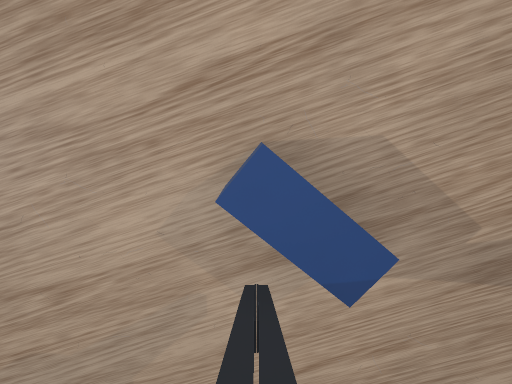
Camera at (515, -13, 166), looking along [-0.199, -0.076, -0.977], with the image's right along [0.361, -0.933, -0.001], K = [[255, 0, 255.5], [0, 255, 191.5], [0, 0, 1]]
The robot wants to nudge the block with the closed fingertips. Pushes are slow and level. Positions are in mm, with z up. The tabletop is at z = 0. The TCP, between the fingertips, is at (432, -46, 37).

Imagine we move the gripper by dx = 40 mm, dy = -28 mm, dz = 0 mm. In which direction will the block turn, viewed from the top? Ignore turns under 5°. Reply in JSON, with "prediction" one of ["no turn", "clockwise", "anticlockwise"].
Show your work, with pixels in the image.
The push goes from (256, 297) to (330, 254).
In the image, it goes mostly right.
The center of mass is at (302, 218). Projected to the push's height, it's at (307, 227).
The push's line passes below the center of mass.
Pushing right, below the center of mass, turns it counterclockwise.
Answer: {"prediction": "anticlockwise"}
